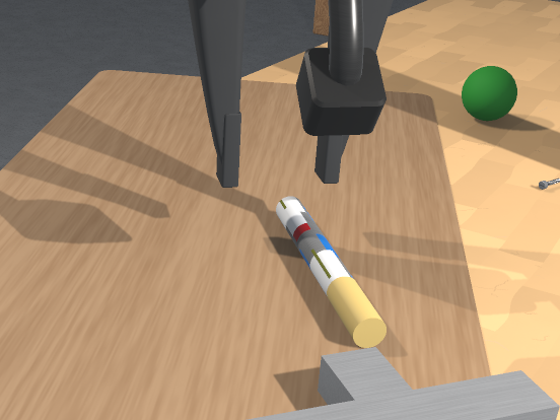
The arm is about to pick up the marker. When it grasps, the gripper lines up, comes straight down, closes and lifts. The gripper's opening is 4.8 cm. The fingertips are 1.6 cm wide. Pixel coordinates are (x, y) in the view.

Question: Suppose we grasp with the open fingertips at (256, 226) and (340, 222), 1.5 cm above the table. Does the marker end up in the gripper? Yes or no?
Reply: No
